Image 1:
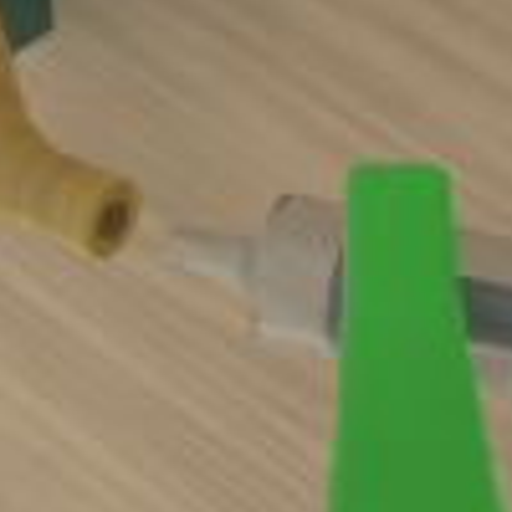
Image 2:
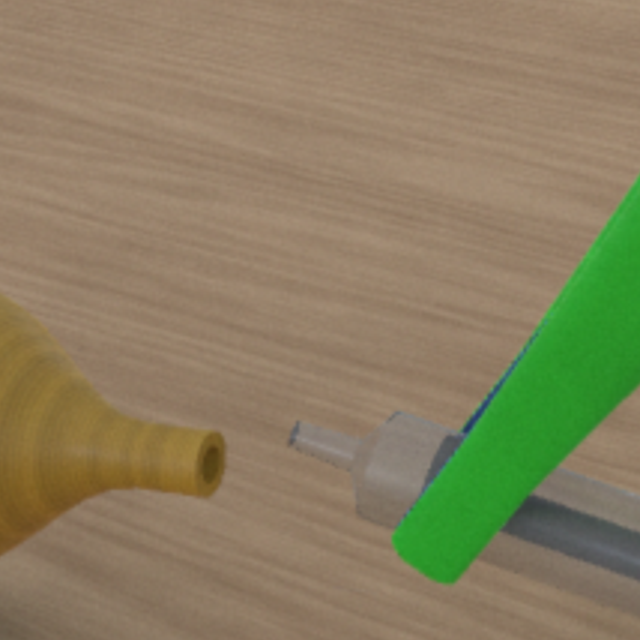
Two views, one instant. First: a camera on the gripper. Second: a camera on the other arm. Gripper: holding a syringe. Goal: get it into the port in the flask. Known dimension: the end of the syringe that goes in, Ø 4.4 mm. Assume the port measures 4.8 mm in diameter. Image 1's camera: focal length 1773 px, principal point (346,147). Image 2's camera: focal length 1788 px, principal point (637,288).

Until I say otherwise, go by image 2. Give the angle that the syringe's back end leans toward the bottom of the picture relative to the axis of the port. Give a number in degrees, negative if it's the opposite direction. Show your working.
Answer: Tip at (294,434)
30 mm back along its center line: (518,513)
If it were straight, that would be at (522,463)
The difference has a component of 50.6 px toward the bottom of the picture
At about 8.21 px/mm, that's 50.6 / 8.21 = 6.2 mm
Its back end leans asin(6.2 / 30) = 12° that way, so its tip points toward the top of the picture
Answer: 12
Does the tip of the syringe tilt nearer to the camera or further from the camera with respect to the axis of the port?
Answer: Nearer
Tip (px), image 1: (166,241)
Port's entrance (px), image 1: (113,220)
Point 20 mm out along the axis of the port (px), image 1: (272,295)
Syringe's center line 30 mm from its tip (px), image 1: (467,308)
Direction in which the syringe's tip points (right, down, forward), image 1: [-0.94, -0.19, 0.27]
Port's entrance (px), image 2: (211,464)
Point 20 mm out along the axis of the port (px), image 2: (359,484)
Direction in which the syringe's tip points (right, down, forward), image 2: [-0.94, -0.32, 0.08]
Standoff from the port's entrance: 9.9 mm
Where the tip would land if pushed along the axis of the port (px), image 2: (222,424)
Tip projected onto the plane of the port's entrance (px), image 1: (88,204)
